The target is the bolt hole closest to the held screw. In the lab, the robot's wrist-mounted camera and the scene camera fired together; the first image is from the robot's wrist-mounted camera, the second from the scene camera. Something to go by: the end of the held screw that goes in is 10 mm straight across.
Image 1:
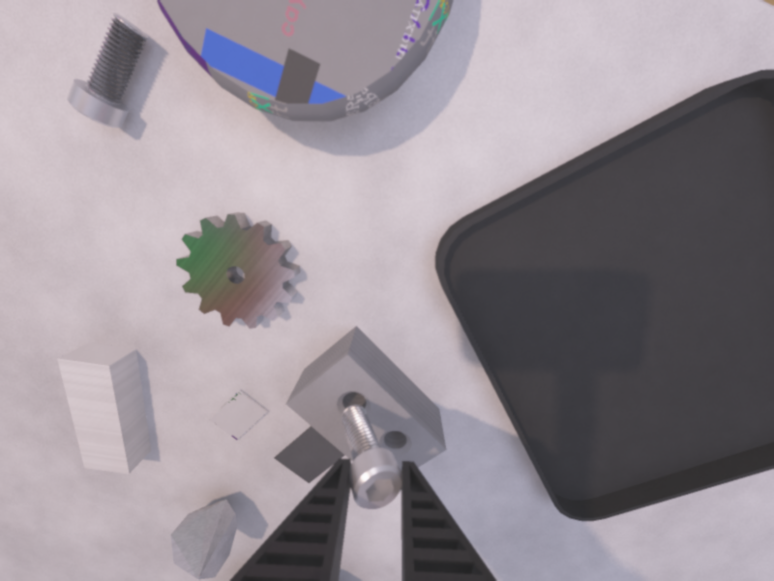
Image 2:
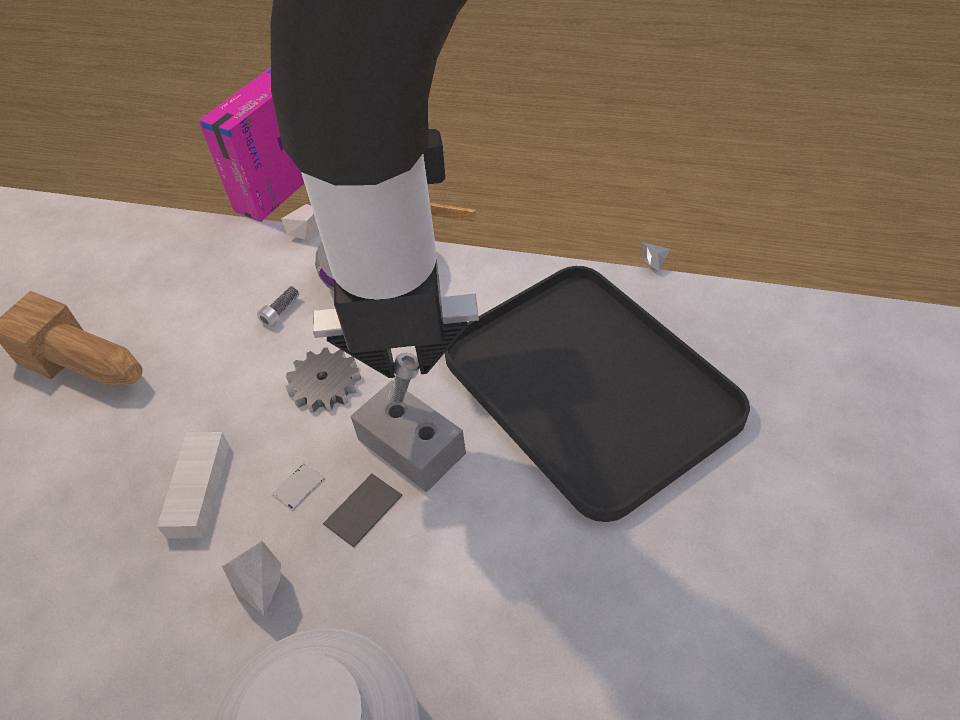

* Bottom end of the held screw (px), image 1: (353, 415)
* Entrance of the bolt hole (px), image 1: (353, 405)
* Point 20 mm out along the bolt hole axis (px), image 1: (345, 443)
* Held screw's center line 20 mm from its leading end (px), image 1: (366, 453)
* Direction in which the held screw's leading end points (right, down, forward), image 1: [-0.32, -0.26, 0.91]
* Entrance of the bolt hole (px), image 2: (396, 409)
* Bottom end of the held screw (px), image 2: (395, 398)
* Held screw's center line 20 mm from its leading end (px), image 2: (403, 377)
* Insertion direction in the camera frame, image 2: [0.07, 0.64, 0.77]
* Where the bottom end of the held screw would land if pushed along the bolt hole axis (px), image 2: (397, 406)
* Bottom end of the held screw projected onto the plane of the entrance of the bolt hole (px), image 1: (356, 400)
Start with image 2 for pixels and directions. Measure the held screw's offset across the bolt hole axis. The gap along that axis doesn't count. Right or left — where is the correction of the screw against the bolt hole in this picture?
Left
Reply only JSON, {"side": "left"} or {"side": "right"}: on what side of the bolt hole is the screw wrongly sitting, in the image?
{"side": "right"}
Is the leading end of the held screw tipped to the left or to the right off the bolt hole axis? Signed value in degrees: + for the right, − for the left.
-21
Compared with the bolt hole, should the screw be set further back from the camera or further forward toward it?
Further forward
